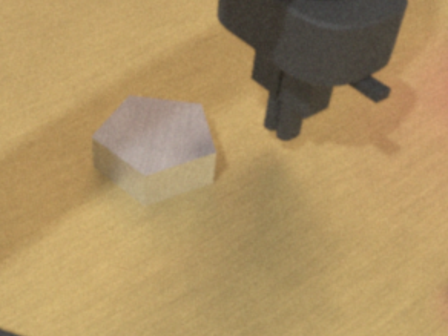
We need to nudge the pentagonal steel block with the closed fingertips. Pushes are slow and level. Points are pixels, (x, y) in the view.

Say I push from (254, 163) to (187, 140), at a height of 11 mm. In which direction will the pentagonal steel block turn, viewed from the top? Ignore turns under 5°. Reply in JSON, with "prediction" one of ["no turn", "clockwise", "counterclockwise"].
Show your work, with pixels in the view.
In the view, it goes mostly left.
The center of mass is at (156, 146).
The push's line passes above the center of mass.
Pushing left, above the center of mass, turns it counterclockwise.
Answer: {"prediction": "counterclockwise"}
